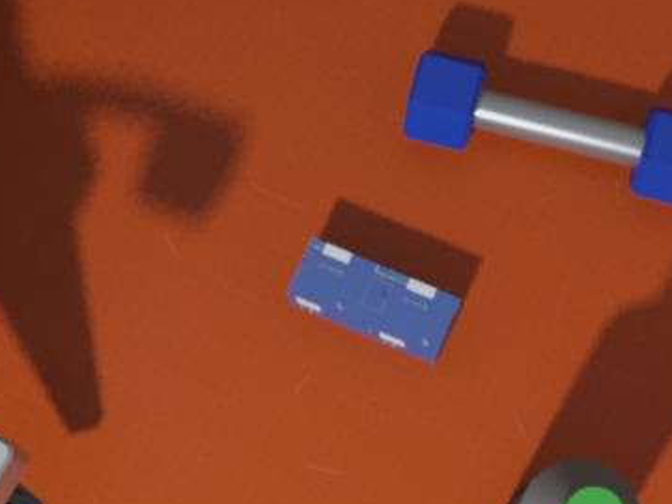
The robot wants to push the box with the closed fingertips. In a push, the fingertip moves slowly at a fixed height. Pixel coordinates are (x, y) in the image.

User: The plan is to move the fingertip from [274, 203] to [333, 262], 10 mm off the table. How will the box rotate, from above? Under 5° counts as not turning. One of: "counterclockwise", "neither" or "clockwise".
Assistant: neither
